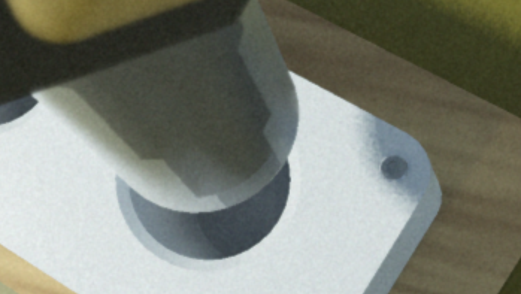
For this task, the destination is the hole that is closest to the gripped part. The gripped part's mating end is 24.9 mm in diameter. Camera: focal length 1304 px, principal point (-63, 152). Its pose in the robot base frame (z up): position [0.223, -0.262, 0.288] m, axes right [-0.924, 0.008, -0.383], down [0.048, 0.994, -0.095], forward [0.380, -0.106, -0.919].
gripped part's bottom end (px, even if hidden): (200, 119)
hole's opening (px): (205, 178)
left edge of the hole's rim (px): (126, 181)
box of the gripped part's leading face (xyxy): [116, 37, 289, 204]
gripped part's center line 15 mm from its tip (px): (176, 85)
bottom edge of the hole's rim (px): (207, 260)
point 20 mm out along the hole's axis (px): (178, 167)
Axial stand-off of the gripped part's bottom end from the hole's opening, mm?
Unclear when looking along the axis: about 19 to 41 mm. A look from the side would settle it.
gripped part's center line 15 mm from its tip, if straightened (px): (175, 104)
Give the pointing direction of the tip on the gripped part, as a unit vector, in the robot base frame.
[0.01, 0.15, -0.99]
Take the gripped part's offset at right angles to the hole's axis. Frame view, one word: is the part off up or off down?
up
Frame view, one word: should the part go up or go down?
down
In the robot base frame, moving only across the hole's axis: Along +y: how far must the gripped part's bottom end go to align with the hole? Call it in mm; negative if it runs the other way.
4.4
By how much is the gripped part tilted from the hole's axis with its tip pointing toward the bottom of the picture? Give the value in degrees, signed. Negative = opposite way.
9
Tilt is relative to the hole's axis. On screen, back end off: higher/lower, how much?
Higher, 9°
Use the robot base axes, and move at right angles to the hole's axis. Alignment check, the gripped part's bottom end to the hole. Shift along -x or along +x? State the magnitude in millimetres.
7.0 mm +x
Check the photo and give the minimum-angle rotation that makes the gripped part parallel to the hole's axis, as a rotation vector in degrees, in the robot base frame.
[-9, 0, 0]
